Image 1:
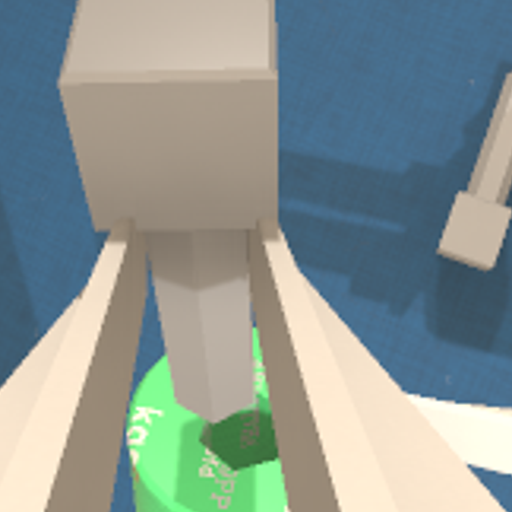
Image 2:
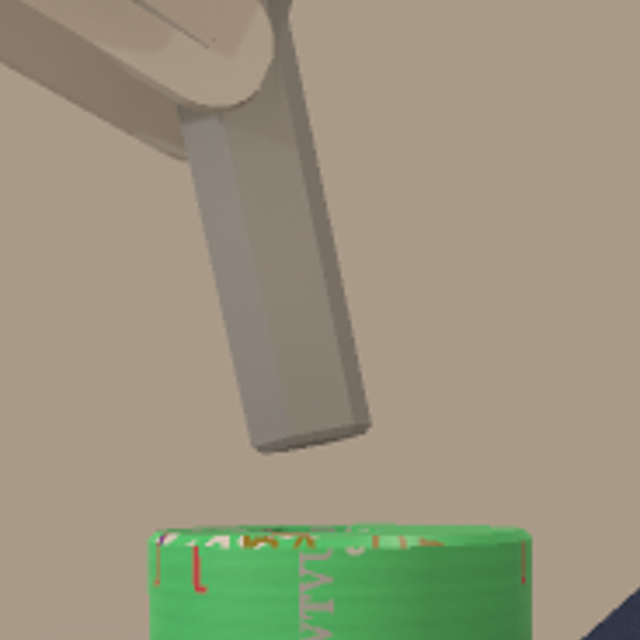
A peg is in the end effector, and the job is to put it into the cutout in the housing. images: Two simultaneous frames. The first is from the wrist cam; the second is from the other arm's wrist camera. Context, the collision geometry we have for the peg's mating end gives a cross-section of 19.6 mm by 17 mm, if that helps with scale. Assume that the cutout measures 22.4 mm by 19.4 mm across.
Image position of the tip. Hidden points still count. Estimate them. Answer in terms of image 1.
(215, 384)
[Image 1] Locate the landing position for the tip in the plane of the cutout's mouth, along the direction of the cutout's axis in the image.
(216, 423)
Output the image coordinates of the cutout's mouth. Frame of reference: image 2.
(314, 529)
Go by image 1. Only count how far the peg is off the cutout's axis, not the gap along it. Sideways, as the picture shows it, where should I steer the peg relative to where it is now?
Further right
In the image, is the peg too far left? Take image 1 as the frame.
Yes
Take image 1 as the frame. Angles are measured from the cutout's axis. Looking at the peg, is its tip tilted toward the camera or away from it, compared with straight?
away
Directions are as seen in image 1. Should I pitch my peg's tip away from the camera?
No.
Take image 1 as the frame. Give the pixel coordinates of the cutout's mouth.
(245, 428)
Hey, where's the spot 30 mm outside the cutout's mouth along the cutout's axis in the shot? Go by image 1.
(246, 337)
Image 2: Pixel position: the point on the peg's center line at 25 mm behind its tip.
(280, 283)
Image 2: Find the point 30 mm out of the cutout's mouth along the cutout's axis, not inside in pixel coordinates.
(311, 327)
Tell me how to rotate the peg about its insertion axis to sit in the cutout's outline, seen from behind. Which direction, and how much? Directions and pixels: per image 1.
Clockwise, 13 degrees
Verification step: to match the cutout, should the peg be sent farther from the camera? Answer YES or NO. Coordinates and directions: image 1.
NO
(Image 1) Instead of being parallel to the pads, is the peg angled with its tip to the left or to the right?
right
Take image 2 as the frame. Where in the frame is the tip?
(314, 443)
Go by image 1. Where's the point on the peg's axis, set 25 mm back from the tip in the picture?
(208, 322)
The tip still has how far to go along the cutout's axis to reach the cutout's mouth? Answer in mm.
13 mm
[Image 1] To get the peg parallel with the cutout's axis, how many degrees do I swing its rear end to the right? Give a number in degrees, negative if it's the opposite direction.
2
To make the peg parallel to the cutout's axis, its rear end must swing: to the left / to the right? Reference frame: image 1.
right
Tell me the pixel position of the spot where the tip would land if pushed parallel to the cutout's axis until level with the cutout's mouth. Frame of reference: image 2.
(315, 528)
